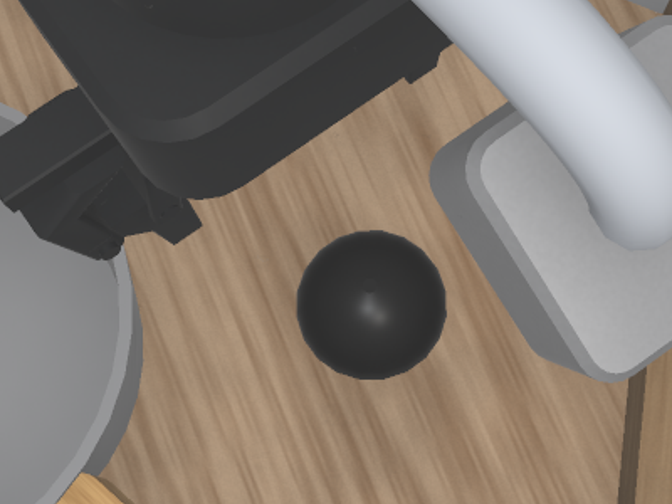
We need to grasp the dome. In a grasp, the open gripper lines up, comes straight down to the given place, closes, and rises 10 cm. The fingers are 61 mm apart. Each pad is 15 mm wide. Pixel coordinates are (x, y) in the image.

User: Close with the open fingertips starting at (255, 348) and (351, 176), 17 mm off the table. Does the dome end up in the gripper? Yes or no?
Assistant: No
